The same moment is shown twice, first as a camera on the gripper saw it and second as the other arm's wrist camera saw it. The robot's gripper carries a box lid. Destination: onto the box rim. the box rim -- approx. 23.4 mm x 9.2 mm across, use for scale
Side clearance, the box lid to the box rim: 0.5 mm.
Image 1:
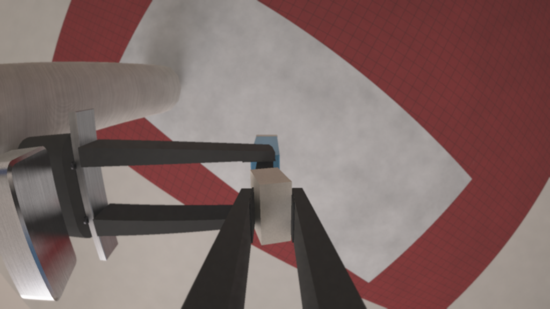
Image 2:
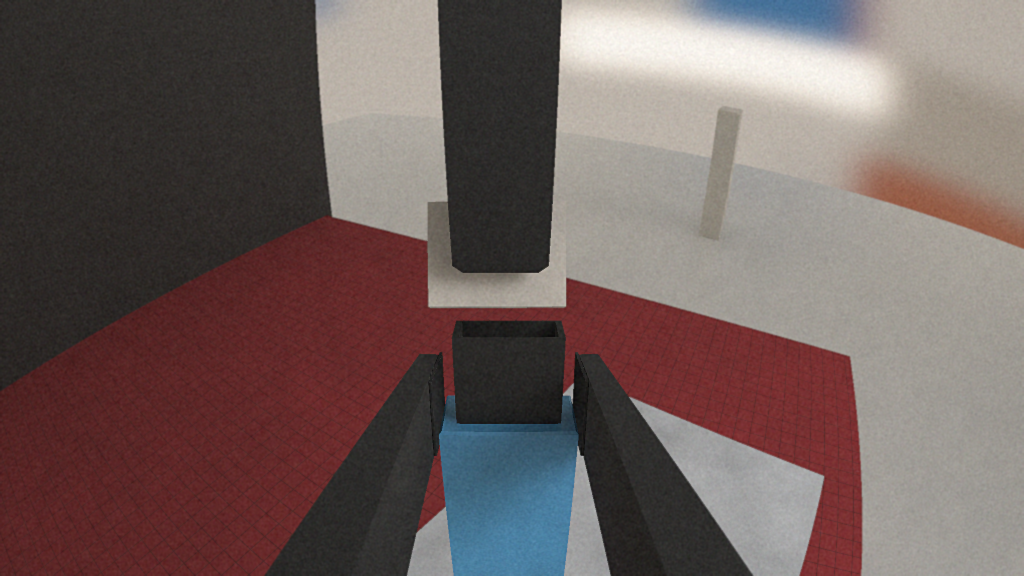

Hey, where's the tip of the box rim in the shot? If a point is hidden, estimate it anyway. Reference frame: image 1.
[264, 195]
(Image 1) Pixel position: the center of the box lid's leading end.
[264, 195]
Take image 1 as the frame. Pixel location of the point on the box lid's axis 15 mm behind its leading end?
[272, 208]
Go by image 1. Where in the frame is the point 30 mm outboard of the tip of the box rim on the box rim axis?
[263, 225]
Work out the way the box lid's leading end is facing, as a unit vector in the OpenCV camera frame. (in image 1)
[-0.26, -0.22, 0.94]
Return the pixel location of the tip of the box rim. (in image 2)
[508, 328]
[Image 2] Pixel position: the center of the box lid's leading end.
[497, 304]
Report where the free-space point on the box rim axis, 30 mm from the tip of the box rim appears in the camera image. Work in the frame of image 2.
[508, 187]
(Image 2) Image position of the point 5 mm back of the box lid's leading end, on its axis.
[497, 280]
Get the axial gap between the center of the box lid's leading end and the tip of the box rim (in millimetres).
5.6
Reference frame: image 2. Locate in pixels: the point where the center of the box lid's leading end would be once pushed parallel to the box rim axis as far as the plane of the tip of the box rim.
[498, 328]
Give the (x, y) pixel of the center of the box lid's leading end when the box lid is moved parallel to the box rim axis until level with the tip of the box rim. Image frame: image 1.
[264, 191]
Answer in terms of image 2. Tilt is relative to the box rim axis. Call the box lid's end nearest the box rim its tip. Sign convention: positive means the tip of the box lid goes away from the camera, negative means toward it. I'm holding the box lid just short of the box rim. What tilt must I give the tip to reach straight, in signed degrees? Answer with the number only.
14.4
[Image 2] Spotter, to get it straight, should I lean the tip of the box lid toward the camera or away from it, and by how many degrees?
Away from the camera, 14.4°
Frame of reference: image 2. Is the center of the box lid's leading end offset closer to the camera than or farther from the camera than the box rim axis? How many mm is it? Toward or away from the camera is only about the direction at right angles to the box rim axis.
0.1 mm farther
